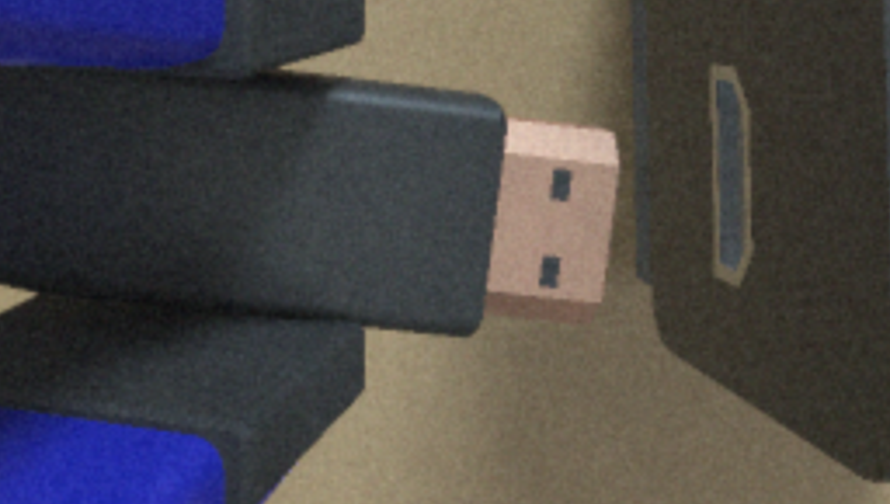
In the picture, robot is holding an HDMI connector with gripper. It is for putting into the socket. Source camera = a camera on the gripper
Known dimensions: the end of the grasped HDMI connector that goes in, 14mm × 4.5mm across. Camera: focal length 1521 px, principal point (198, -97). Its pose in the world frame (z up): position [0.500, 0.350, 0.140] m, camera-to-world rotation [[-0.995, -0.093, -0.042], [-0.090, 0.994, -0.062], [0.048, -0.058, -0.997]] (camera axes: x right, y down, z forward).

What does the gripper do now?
Swing the HDMI connector's back end 6.8 degrees toward the bottom of the picture and 4.7 degrees further from the camera, pivoting on its tip. Roll it 3.3 degrees anticlockwise, as seen from its back end. Shift the HDMI connector 3.8 mm toward the top of the picture and 7.1 mm further from the camera. Then push it straight in.
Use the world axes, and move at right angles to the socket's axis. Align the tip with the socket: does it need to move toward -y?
Yes
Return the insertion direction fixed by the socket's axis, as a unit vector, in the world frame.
[-1.00, -0.09, 0.00]
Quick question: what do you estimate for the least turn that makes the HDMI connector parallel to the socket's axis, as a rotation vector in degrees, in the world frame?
[0, 4, 7]
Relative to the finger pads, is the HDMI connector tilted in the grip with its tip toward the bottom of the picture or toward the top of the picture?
Down
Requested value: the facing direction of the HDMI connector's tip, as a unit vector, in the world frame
[-1.00, 0.03, -0.06]
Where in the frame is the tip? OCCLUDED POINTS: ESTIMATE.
(601, 227)
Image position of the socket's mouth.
(731, 175)
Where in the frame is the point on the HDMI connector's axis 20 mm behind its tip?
(331, 197)
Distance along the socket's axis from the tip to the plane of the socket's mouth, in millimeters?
12.7 mm
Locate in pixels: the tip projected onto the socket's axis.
(570, 176)
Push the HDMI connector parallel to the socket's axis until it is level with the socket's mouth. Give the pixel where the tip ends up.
(774, 226)
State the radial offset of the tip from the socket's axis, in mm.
8.1
